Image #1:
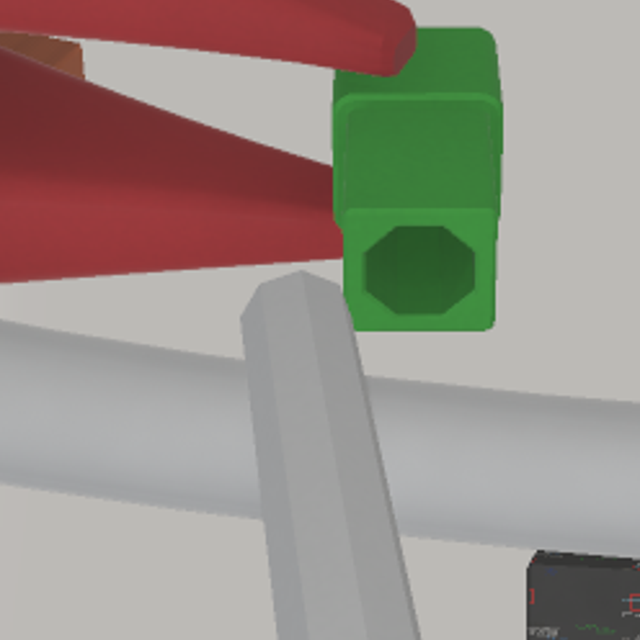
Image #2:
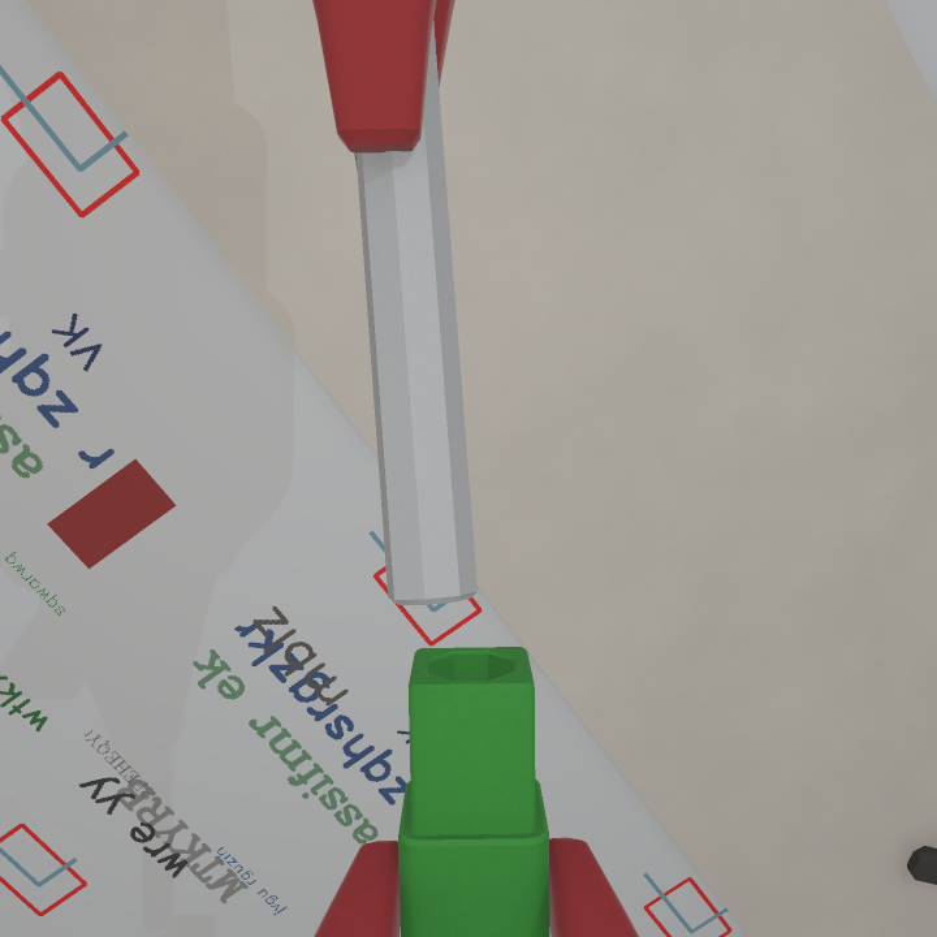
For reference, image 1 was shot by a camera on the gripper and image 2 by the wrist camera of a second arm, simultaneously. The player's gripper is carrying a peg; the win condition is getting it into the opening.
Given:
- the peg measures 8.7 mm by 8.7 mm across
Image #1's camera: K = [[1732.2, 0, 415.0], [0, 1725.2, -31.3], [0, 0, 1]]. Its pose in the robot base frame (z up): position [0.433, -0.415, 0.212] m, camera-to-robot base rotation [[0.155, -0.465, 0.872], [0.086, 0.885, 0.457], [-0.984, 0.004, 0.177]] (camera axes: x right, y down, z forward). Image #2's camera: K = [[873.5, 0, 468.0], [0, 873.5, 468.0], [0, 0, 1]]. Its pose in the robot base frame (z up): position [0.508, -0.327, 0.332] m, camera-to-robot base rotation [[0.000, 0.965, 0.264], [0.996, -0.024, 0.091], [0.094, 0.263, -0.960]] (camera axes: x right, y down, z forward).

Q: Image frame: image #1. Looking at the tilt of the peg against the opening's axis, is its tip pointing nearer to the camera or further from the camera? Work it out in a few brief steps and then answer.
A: If it were straight, the peg would be seen about 39° from end-on
It's seen about 35° from end-on
Its rear end leans 39 - 35 = 4° nearer to the camera, so its tip points further from the camera
=> further

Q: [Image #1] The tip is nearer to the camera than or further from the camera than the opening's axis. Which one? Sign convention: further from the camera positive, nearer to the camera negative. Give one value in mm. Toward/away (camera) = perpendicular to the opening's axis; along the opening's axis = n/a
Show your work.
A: Image #1: tip at (295, 313), opening at (419, 273)
Image #2: tip at (433, 600), opening at (471, 664)
Let g be the gap along the axis, d the offset away from image #1's camera, and s the offset to the right in image #1
s ≈ -10.8 mm
In image #1 it looks 3.1 mm out along the axis: 0.61 g + 0.79 d + 0.04 s = 3.1
In image #2 it looks 6.5 mm out along the axis: 0.95 g - 0.01 d + 0.31 s = 6.5
Solving: g = 10.3 mm, d = -3.5 mm
=> -3.5

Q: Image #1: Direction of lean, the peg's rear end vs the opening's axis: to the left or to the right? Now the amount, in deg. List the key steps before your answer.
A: Tip at (295, 313)
30 mm back along its center line: (337, 563)
If it were straight, that would be at (273, 587)
The difference has a component of 63.1 px to the right
At about 14.54 px/mm, that's 63.1 / 14.54 = 4.3 mm
Its rear end leans asin(4.3 / 30) = 8° that way, so its tip points to the left
=> 8° right

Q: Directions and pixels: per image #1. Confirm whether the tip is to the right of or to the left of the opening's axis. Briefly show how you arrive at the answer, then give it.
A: Tip at (295, 313), opening at (419, 273)
Gap along the axis ≈ 10.4 mm
Pushed straight in, it lands at (301, 239)
Its miss has a component of 119.6 px to the left
Scale that way ≈ 11.08 px/mm
Offset = 119.6 / 11.08 = 10.8 mm
=> left
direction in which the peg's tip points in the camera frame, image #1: [-0.16, -0.40, 0.90]
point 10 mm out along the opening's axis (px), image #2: (469, 580)
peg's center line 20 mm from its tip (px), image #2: (418, 409)
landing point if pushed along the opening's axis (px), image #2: (434, 697)
